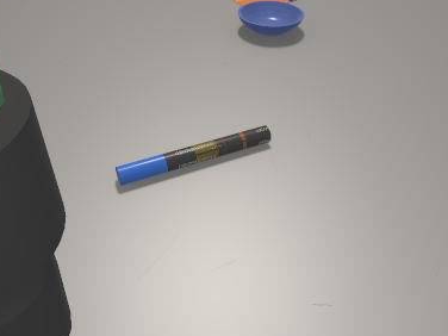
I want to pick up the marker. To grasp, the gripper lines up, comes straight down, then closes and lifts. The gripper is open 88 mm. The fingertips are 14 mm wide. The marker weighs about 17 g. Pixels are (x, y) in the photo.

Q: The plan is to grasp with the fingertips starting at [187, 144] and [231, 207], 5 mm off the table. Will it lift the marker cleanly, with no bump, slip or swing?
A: Yes
